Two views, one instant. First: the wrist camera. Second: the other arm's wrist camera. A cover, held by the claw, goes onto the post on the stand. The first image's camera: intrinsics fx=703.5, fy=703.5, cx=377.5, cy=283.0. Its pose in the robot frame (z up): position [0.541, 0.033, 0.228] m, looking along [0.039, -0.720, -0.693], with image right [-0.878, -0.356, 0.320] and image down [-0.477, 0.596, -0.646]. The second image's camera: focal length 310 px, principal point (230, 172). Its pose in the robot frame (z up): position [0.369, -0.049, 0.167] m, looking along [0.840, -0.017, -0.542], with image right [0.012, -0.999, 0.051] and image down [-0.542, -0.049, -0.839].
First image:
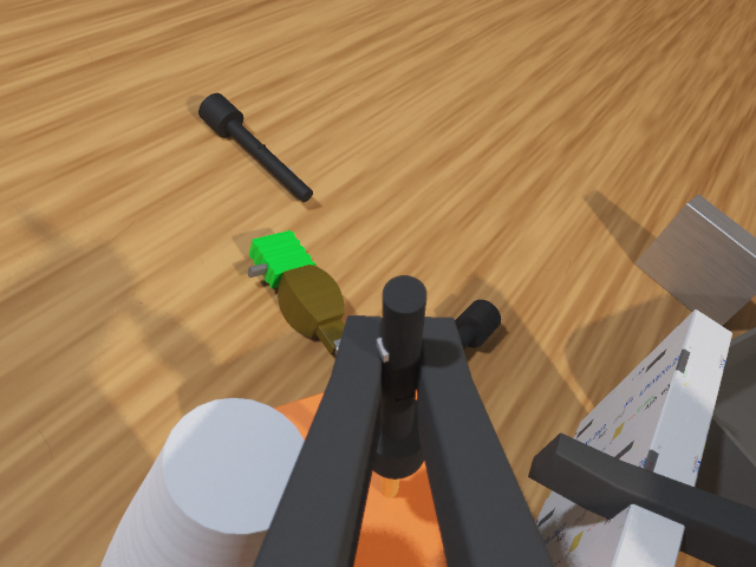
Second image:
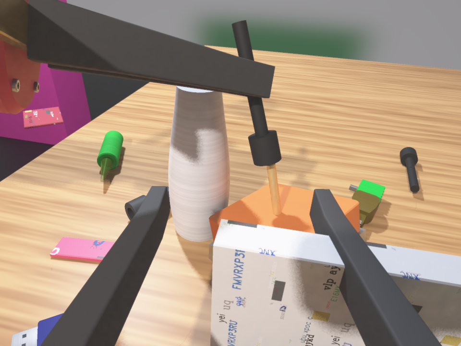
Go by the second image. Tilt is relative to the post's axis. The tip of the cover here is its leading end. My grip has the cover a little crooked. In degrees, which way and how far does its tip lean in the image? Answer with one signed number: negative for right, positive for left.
-4°

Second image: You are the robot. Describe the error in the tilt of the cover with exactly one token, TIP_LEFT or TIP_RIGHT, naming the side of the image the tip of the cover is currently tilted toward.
TIP_RIGHT

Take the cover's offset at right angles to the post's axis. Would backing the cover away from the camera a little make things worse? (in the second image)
No

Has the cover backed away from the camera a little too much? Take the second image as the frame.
No

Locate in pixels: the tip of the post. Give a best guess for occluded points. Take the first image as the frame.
(394, 445)

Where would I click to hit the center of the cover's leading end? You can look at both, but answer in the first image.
(394, 448)

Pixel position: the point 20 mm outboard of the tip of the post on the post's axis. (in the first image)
(397, 411)

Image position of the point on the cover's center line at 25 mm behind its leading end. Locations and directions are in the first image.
(397, 410)

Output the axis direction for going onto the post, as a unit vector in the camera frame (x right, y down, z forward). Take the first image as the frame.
[-0.03, 0.59, 0.80]

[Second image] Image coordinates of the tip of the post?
(270, 164)

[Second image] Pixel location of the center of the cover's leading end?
(267, 161)

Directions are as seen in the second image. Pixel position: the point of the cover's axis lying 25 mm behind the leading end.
(258, 119)

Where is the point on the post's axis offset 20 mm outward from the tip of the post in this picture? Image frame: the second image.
(266, 131)

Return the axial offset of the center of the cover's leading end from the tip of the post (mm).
2.6 mm

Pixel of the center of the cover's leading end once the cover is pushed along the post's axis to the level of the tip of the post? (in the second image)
(268, 165)

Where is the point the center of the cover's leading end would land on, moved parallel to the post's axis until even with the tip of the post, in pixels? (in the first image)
(394, 452)
